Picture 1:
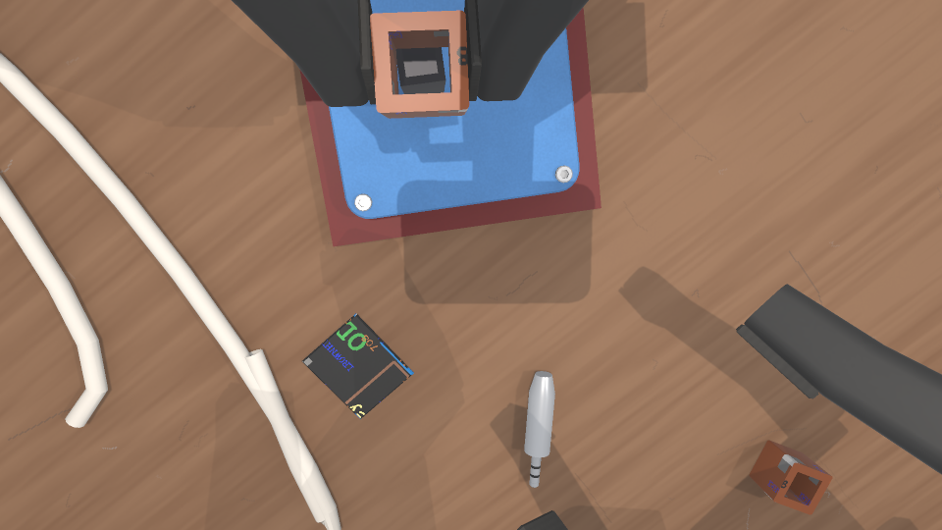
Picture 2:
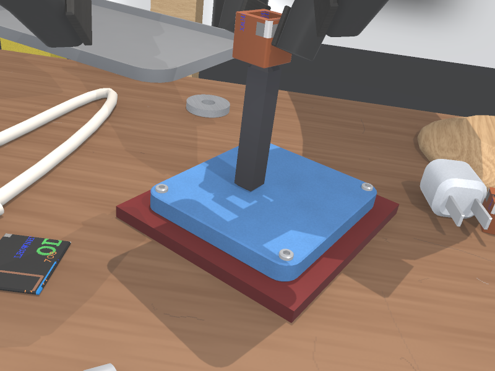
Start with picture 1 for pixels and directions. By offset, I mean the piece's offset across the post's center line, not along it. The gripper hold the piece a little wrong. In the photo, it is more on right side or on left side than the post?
Right side

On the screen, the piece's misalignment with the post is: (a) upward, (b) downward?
(b) downward

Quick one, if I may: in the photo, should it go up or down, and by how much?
Up, 3.7 mm

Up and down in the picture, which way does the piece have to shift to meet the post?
Up

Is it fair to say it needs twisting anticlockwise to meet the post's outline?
Yes
